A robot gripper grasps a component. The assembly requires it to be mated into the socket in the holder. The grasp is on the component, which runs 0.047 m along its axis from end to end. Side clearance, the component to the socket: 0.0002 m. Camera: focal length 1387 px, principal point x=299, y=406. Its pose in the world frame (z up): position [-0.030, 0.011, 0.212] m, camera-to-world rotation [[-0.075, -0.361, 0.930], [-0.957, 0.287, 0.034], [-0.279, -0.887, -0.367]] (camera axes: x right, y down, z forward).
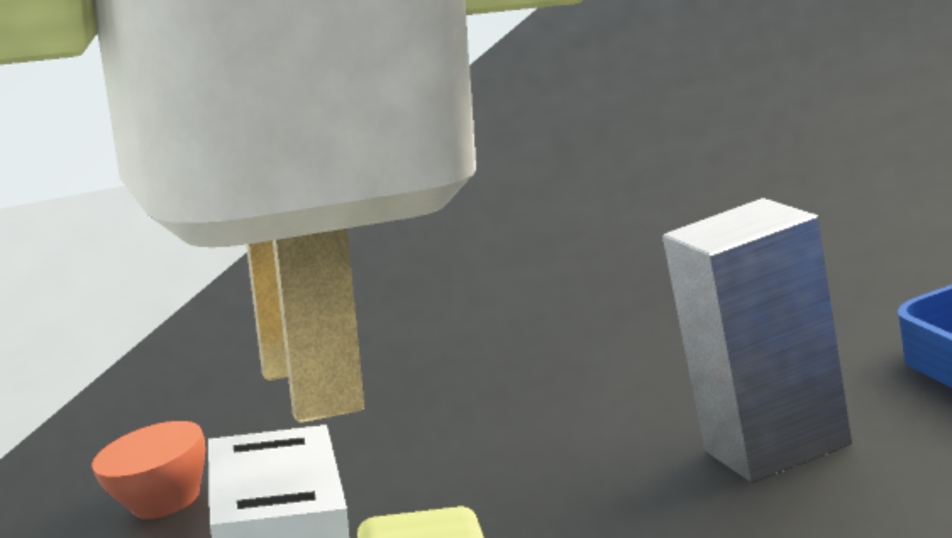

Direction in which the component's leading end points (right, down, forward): [0.11, 0.93, 0.34]
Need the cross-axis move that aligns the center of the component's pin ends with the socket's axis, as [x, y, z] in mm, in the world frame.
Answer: [-8.1, 4.5, 1.0]
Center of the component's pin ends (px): x=311, y=394
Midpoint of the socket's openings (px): x=272, y=471
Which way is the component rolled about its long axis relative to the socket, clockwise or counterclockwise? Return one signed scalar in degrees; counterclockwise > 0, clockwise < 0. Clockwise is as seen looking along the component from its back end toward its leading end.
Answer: 10
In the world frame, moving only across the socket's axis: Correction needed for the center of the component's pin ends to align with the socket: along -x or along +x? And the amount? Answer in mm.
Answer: 8.1 mm -x
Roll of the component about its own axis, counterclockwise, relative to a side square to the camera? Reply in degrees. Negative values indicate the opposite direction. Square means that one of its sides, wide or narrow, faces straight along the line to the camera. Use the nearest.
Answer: 12
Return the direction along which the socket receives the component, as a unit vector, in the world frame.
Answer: [-0.02, 0.18, -0.98]
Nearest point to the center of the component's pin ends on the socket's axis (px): x=267, y=430
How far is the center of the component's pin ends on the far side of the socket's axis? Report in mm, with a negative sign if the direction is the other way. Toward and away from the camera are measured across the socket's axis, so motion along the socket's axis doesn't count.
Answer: 8.2
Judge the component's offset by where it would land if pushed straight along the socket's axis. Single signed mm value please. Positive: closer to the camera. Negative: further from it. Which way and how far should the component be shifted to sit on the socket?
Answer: 8.2
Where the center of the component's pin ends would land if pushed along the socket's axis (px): x=315, y=432
